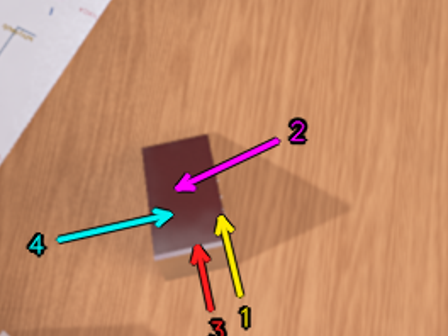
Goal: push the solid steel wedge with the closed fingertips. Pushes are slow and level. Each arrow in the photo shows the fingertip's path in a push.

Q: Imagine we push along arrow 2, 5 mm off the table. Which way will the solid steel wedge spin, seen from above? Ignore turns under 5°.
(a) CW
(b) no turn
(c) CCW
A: c
